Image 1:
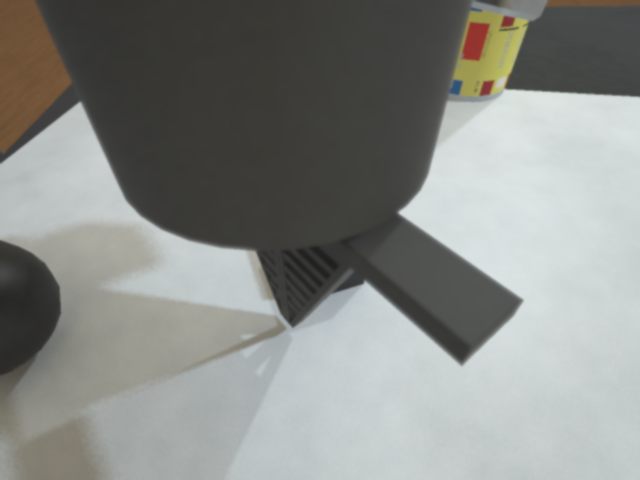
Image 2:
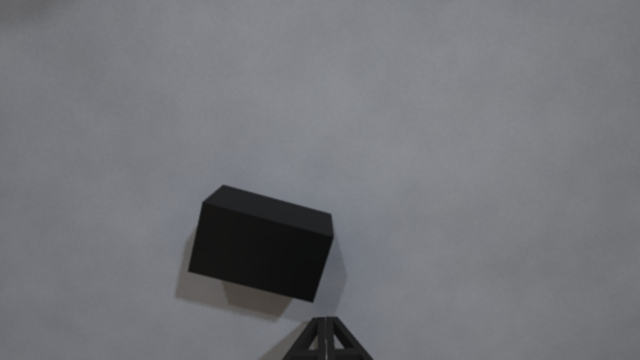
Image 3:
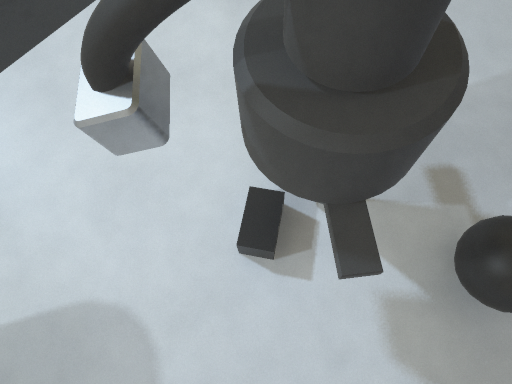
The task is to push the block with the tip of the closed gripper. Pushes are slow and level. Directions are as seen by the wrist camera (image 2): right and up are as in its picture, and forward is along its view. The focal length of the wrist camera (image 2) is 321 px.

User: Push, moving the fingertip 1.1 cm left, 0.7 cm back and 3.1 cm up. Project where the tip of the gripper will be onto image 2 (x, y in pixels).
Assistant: (291, 236)

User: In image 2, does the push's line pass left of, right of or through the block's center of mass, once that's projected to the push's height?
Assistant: Right of it

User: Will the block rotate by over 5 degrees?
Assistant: Yes
